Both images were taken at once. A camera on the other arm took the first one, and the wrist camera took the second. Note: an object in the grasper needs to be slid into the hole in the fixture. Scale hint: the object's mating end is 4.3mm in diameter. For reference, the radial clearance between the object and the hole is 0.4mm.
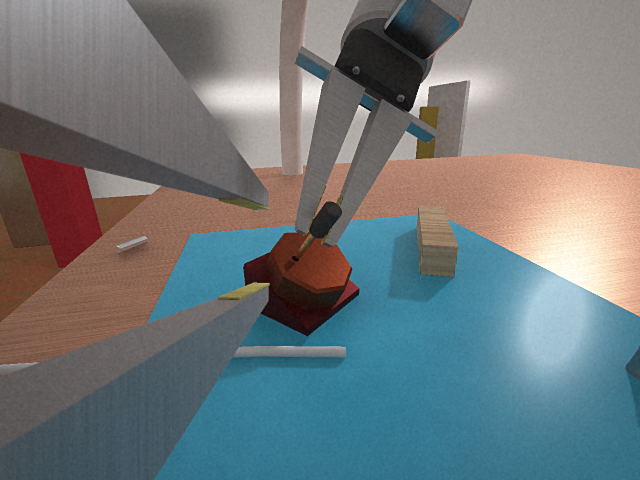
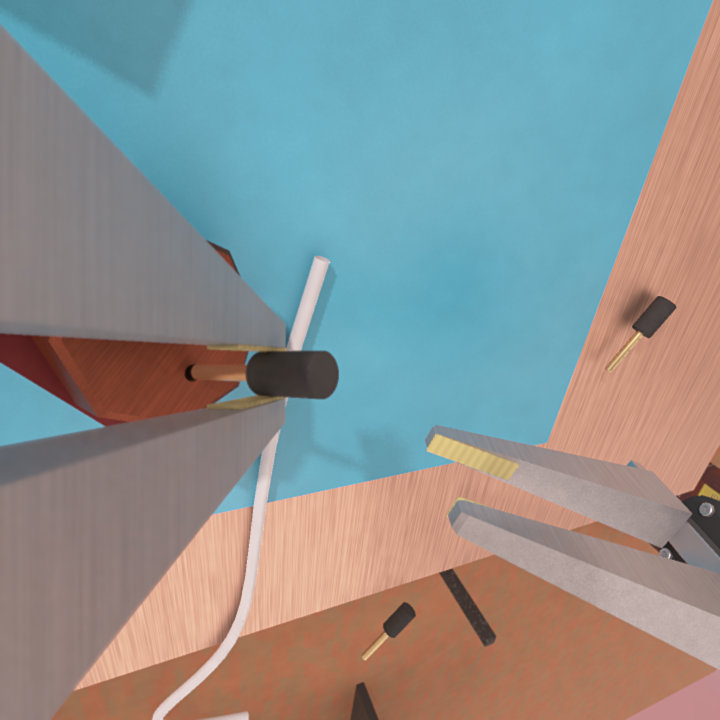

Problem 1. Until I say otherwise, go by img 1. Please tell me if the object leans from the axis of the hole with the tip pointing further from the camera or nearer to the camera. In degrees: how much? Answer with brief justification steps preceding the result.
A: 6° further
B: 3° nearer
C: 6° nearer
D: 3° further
If it were straight, the object would be seen about 49° from end-on
It's seen about 43° from end-on
Its back end leans 49 - 43 = 6° nearer to the camera, so its tip points further from the camera
So: A
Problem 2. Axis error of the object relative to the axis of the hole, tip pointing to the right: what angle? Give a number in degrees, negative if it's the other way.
-8
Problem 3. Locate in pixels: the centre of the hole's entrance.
(295, 258)
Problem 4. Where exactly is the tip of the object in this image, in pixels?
(297, 256)
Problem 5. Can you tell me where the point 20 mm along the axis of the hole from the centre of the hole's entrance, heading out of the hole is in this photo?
(306, 235)
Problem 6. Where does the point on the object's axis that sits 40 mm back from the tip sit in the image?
(327, 216)
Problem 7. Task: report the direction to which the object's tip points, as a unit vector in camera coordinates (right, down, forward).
[-0.45, 0.59, 0.67]
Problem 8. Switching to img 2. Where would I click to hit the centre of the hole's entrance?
(192, 373)
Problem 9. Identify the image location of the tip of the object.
(197, 372)
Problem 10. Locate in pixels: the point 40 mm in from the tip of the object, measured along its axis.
(302, 374)
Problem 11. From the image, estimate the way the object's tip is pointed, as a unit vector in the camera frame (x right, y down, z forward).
[-0.80, 0.00, 0.60]
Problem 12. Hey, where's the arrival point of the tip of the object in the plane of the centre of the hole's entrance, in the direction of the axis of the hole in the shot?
(192, 370)
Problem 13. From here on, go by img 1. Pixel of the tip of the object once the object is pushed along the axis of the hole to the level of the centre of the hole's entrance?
(296, 258)
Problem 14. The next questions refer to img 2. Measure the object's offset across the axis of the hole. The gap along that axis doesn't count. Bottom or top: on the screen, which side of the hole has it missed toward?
top
